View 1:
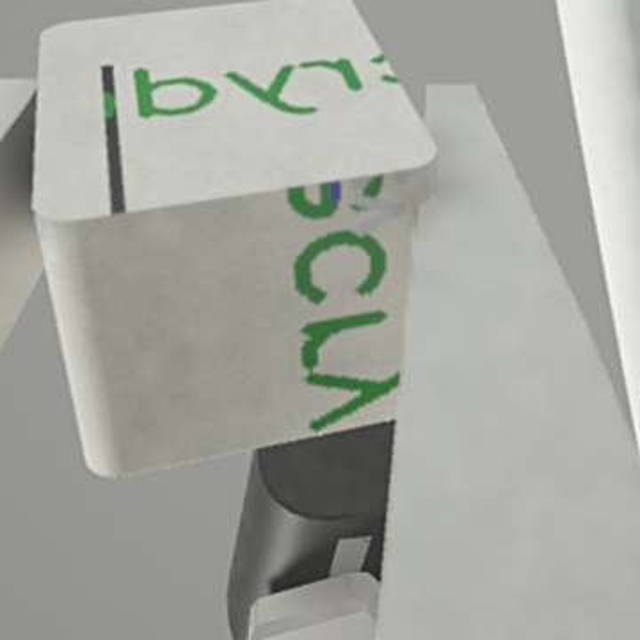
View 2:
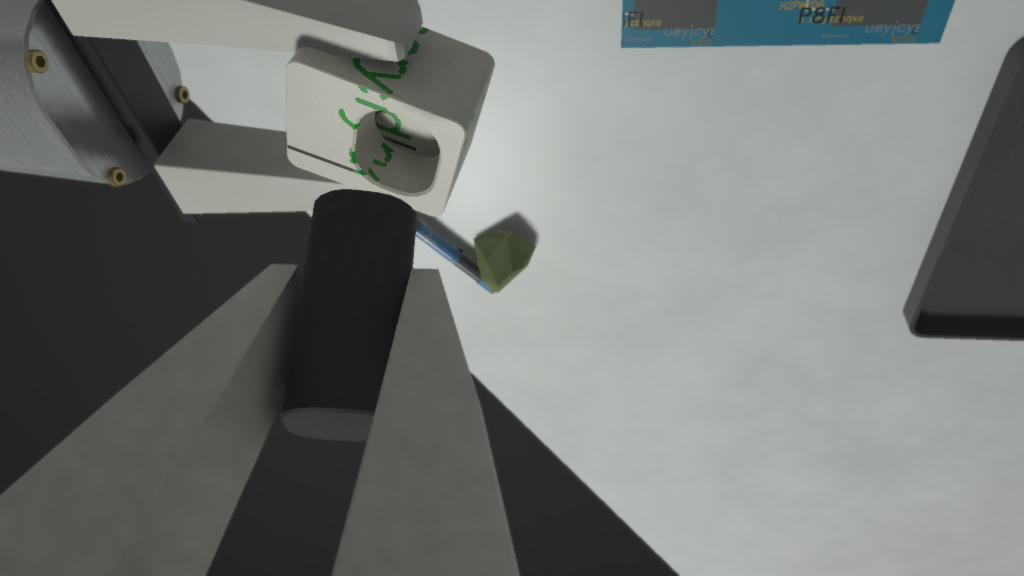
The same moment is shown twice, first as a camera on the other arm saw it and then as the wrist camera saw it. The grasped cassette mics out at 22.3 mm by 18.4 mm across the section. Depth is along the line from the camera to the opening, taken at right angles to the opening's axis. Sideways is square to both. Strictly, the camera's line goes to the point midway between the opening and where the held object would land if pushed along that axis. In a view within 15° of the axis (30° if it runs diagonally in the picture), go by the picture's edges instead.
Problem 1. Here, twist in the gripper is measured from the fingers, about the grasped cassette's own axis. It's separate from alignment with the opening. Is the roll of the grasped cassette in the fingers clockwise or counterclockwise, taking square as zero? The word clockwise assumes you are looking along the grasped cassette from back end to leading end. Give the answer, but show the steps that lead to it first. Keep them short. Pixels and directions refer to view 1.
Across its leading end, its midline runs from (262, 454) to (433, 441)
Square in the fingers, that would run from (261, 441) to (435, 454)
So it's rolled about 10° clockwise
=> Clockwise

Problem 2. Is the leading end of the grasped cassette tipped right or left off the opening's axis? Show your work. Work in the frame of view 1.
Leading end at (350, 447)
30 mm back along its center line: (314, 572)
If it were straight, that would be at (361, 615)
The difference has a component of 41.5 px left
At about 7.43 px/mm, that's 41.5 / 7.43 = 5.6 mm
Its back end leans asin(5.6 / 30) = 11° that way, so its leading end points right
=> Right

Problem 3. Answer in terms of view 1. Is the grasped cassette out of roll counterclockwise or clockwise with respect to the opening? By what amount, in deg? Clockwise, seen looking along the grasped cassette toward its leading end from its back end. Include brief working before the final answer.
Across its leading end, its midline runs from (262, 454) to (433, 441)
Matched to the opening, that would run from (262, 457) to (433, 439)
So it's rolled about 2° counterclockwise
=> Counterclockwise, 2°

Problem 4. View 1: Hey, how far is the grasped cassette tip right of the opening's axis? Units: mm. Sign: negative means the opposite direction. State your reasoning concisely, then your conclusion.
Leading end at (350, 447), opening at (237, 282)
Gap along the axis ≈ 29.0 mm
Pushed straight in, it lands at (337, 250)
Its miss has a component of 101.6 px right
Scale that way ≈ 9.36 px/mm
Offset = 101.6 / 9.36 = 10.9 mm
=> 10.9

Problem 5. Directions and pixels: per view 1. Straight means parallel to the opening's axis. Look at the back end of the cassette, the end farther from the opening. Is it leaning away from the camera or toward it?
Away

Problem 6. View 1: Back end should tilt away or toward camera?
toward

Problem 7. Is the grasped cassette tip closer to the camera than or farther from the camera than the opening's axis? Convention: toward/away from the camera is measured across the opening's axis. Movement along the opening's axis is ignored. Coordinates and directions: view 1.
Farther

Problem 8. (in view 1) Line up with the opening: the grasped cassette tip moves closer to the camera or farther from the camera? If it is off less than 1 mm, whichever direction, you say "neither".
Closer

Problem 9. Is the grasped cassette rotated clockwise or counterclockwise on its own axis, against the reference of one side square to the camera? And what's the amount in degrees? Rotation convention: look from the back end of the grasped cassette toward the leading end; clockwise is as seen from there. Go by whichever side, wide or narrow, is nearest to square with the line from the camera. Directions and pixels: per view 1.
Clockwise, 23°
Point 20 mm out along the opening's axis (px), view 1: (254, 425)
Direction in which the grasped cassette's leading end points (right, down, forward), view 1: [0.23, -0.74, -0.63]
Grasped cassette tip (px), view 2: (365, 221)
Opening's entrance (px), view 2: (395, 156)
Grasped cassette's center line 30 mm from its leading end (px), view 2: (347, 376)
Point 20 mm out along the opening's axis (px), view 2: (364, 219)
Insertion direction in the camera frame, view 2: [0.23, -0.77, 0.59]
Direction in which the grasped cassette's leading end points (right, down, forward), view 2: [0.01, -0.91, 0.41]
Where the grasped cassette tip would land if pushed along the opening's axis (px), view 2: (414, 123)
